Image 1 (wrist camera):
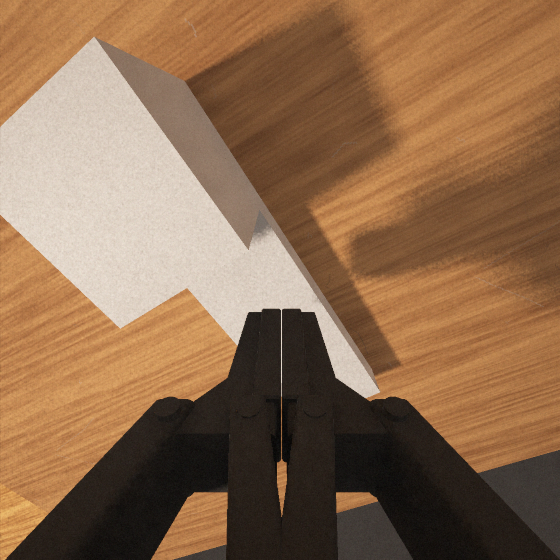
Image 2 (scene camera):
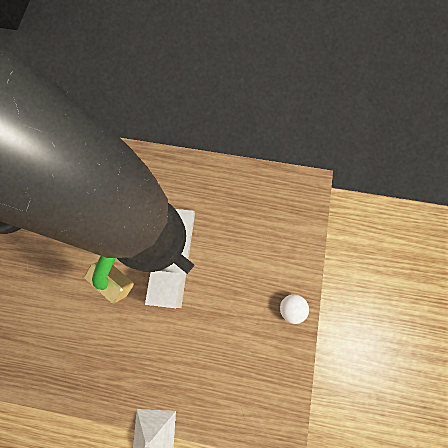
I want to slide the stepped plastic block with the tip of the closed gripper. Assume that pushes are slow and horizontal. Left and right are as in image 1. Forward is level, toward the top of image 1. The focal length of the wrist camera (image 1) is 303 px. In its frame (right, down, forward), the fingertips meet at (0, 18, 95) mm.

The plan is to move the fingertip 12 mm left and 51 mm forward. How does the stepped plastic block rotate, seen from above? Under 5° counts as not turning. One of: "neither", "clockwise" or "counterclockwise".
counterclockwise

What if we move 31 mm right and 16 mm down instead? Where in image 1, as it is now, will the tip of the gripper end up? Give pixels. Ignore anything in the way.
(368, 309)

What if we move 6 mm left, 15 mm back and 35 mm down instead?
(268, 316)
